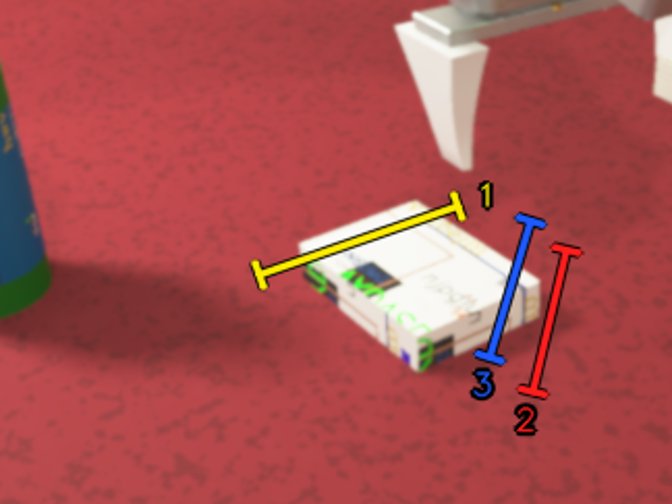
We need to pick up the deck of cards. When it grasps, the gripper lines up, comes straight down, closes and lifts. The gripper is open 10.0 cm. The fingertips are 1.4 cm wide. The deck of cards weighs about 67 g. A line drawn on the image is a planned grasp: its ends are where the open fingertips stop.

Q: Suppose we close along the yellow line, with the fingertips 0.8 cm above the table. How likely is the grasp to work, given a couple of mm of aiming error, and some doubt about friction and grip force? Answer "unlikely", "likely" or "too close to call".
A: likely
